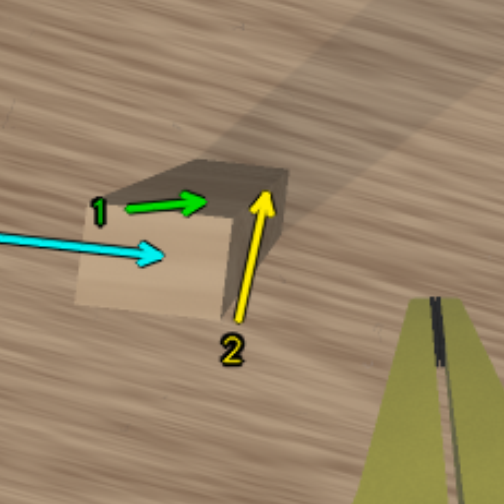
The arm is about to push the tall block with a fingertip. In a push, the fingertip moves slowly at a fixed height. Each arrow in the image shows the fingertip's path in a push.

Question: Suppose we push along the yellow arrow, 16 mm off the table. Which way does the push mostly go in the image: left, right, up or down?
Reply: up

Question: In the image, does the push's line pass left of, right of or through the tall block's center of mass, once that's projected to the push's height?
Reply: Right of it

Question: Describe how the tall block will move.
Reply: It slides, and turns counterclockwise by about 40° (seen from above).
